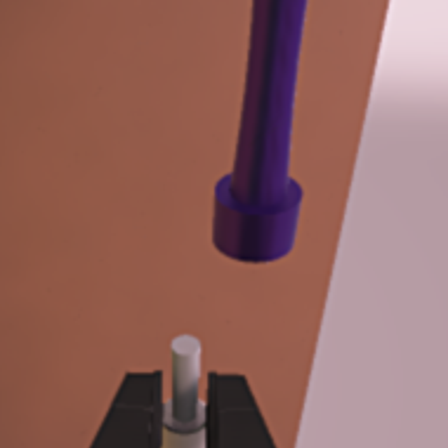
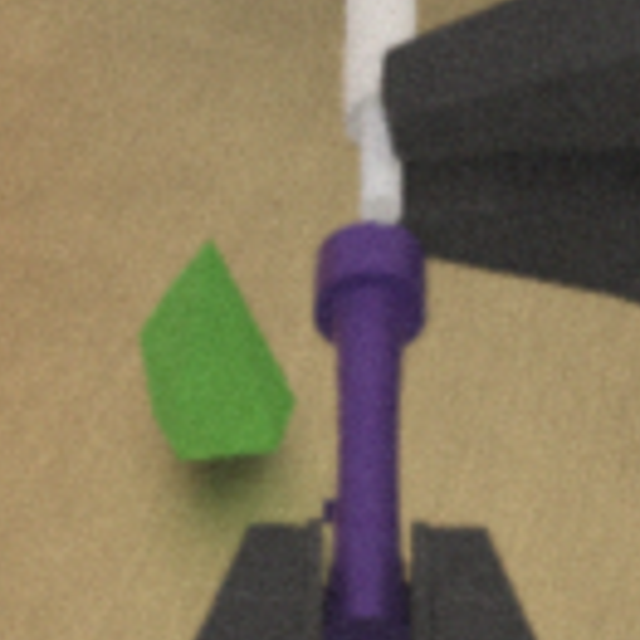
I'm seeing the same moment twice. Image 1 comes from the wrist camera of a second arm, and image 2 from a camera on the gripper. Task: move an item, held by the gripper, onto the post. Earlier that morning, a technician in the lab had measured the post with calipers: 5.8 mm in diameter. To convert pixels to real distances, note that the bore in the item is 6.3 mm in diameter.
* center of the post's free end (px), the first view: (185, 345)
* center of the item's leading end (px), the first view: (252, 239)
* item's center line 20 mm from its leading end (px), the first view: (265, 128)
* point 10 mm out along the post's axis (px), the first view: (186, 307)
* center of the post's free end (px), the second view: (380, 211)
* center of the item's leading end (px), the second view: (370, 264)
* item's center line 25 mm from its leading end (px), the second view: (368, 407)
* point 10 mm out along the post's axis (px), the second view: (379, 256)
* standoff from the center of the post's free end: 24.7 mm
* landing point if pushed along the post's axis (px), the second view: (371, 146)
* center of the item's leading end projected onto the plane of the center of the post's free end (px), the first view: (241, 341)

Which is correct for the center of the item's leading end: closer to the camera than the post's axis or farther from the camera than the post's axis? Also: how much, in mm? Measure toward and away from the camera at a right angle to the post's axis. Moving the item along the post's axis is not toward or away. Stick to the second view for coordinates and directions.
11.3 mm closer

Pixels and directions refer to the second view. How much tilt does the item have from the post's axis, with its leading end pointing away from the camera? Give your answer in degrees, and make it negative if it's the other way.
0

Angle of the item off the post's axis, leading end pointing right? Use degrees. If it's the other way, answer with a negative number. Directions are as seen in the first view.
0
